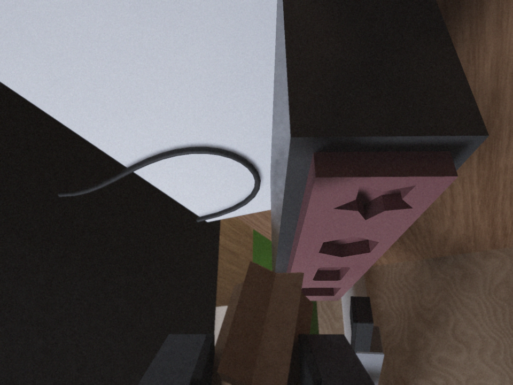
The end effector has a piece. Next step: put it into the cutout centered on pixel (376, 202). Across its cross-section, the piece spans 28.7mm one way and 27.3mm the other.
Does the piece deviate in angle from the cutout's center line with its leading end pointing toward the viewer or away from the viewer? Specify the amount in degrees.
away, 21 deg
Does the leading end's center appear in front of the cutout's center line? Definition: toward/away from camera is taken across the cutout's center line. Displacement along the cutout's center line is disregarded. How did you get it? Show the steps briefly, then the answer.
Leading end at [274, 284], cutout at [376, 202]
Gap along the axis ≈ 34.0 mm
Pushed straight in, it lands at [272, 197]
Its miss has a component of 14.8 px toward the viewer
Scale that way ≈ 1.11 px/mm
Offset = 14.8 / 1.11 = 13.3 mm
So: yes
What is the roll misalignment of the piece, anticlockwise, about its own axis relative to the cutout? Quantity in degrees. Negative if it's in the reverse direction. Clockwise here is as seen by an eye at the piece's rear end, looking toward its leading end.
-1
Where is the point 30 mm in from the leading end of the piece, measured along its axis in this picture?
[255, 373]
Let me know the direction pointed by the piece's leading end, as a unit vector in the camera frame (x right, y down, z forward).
[0.23, -0.66, 0.72]
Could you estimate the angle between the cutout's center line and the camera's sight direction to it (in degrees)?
65 deg
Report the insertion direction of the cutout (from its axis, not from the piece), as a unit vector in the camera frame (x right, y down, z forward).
[0.00, -0.88, 0.47]
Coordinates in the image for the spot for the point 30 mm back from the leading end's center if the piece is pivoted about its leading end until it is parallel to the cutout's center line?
[277, 382]
